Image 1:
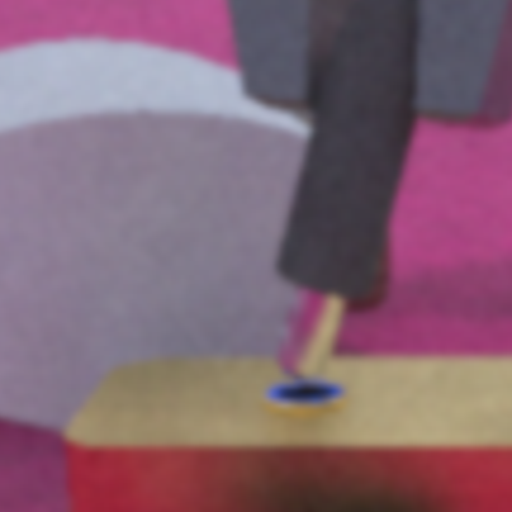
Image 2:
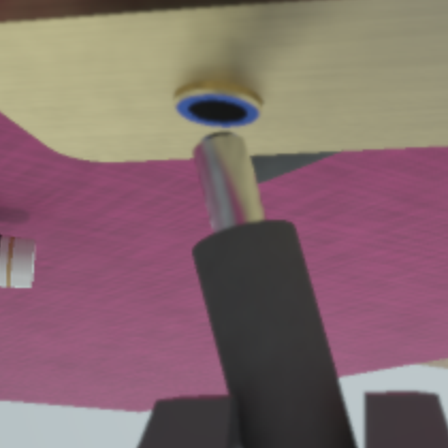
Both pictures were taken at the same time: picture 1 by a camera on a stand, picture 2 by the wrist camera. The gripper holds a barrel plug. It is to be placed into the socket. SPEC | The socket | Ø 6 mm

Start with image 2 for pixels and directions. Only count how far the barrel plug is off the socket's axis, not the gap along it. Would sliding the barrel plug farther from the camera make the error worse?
Yes

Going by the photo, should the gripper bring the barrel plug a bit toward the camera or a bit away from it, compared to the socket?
A bit toward the camera, 1.3 mm.
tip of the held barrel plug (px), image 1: (298, 372)
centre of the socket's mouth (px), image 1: (305, 392)
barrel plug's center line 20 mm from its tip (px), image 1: (344, 199)
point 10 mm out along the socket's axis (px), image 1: (301, 302)
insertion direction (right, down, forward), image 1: [0.00, 0.97, 0.26]
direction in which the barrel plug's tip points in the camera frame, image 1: [-0.29, 0.91, 0.30]
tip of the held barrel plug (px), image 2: (216, 140)
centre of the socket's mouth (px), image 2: (218, 111)
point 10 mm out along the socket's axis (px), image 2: (212, 206)
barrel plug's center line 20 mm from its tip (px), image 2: (267, 326)
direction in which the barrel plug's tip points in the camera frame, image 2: [-0.28, -0.94, 0.21]
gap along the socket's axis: 2.6 mm
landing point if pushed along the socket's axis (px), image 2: (218, 116)
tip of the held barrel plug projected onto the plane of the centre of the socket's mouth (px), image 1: (299, 396)

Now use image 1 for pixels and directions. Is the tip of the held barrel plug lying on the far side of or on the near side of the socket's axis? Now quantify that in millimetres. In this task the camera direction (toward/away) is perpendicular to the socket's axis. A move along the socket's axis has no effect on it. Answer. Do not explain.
1.1 mm to the near side

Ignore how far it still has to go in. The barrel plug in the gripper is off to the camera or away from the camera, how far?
To the camera, 1.1 mm.
